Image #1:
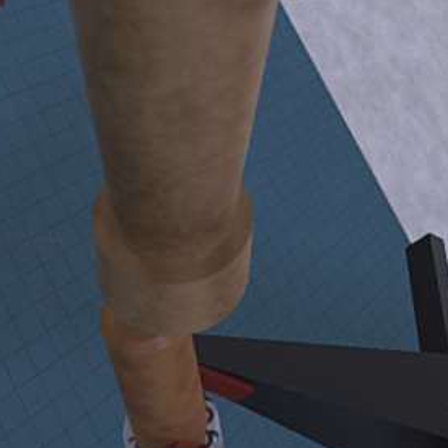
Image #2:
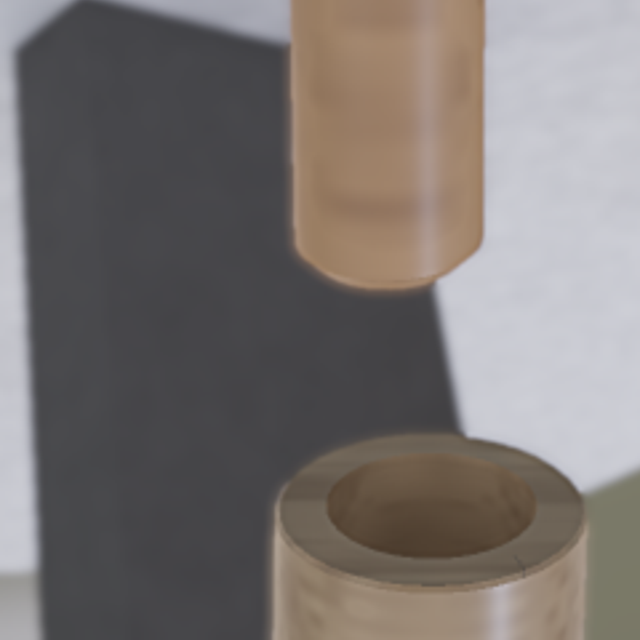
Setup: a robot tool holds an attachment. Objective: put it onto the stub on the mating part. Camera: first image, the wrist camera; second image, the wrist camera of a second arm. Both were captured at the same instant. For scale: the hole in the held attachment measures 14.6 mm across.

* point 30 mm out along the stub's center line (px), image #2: (392, 622)
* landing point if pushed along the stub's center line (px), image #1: (184, 324)

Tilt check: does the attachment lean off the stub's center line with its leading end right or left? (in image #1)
left
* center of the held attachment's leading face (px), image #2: (431, 502)
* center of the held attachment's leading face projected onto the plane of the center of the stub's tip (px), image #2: (431, 299)
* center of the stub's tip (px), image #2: (390, 254)

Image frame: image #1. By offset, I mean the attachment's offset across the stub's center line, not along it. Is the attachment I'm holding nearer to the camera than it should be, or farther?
It's nearer than it should be.
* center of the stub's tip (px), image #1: (141, 309)
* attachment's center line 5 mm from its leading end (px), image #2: (430, 571)
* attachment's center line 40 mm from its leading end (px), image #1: (173, 64)
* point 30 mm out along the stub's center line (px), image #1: (111, 189)
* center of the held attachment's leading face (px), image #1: (172, 267)

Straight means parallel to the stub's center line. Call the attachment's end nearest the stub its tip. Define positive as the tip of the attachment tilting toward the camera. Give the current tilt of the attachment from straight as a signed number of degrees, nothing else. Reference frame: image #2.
-7

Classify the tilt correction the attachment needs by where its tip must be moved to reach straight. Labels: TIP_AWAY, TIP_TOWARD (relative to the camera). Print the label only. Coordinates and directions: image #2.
TIP_TOWARD
